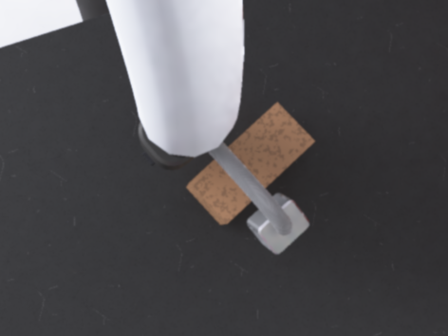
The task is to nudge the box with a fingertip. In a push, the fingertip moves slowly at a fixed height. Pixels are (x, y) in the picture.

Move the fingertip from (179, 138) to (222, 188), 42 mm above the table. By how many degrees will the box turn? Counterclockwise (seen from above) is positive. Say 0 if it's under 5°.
25
